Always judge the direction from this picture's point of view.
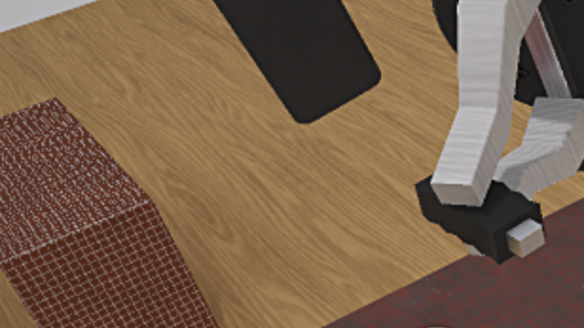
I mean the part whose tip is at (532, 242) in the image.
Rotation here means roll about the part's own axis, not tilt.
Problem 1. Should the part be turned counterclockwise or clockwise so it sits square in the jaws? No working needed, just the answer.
counterclockwise
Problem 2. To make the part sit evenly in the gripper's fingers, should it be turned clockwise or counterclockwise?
counterclockwise
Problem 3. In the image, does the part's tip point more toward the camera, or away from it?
toward
